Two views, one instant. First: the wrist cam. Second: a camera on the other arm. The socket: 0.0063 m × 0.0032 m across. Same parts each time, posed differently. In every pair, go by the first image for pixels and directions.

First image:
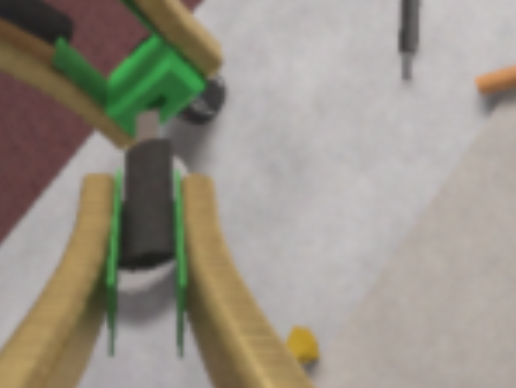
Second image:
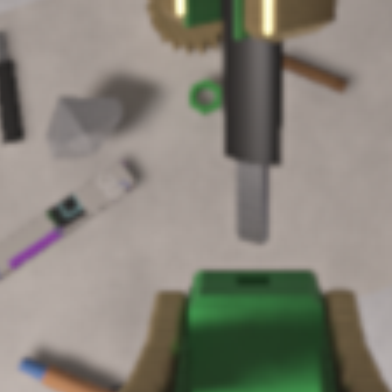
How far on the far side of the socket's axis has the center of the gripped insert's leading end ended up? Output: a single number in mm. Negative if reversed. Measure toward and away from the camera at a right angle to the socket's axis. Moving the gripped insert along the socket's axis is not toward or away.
-2
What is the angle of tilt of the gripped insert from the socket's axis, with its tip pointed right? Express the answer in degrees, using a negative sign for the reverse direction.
0
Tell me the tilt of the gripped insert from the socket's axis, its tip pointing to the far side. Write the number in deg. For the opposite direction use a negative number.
0
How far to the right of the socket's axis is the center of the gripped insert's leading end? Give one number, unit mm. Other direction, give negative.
-2

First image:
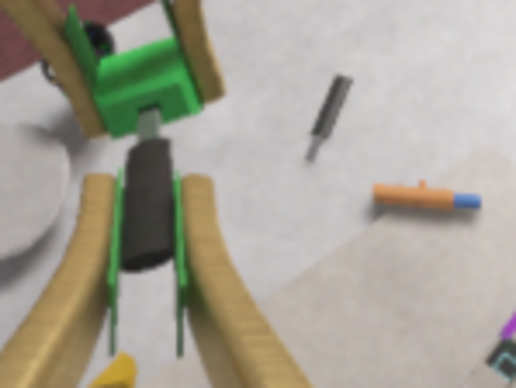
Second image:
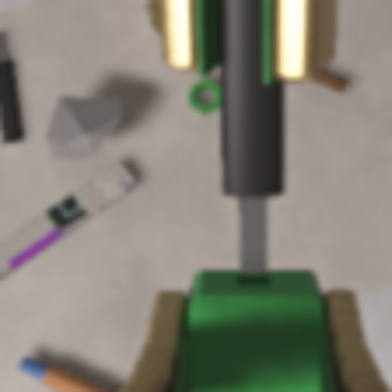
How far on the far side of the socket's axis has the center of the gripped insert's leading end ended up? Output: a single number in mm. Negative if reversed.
0
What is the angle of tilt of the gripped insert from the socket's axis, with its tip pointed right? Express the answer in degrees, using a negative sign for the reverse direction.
0
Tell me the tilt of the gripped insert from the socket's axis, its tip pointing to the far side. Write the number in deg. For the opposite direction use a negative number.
0
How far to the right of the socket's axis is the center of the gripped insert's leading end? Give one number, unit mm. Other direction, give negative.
0

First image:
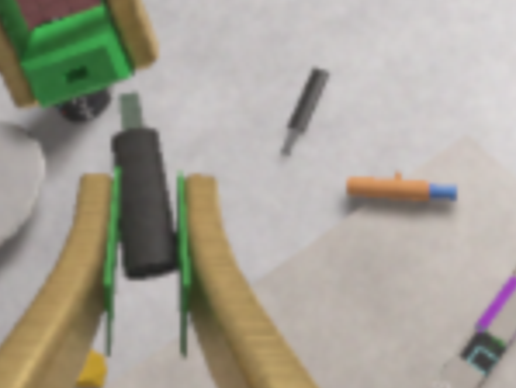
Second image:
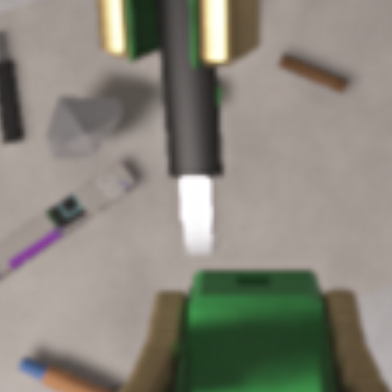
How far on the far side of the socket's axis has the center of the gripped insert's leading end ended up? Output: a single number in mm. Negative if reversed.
3
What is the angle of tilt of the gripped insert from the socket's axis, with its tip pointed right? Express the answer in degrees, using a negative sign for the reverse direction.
-8
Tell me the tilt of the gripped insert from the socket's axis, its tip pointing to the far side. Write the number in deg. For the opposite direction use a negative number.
-8
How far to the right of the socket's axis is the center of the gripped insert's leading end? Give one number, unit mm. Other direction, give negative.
15

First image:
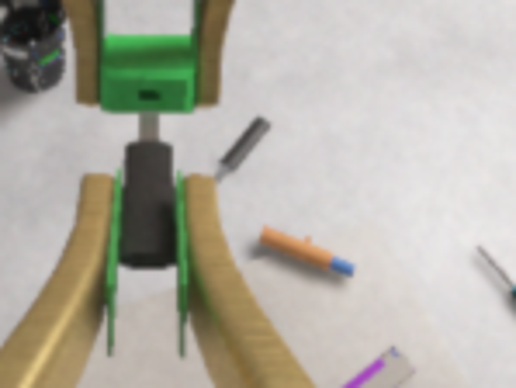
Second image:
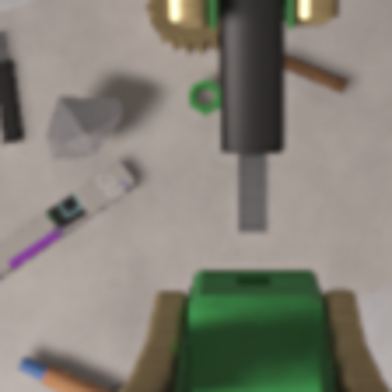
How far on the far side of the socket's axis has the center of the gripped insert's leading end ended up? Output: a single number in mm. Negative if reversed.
0
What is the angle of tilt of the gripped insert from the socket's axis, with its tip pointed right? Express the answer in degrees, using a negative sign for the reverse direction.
0
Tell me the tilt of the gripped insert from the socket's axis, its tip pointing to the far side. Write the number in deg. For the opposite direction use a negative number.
0
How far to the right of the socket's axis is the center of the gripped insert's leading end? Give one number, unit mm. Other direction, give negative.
0
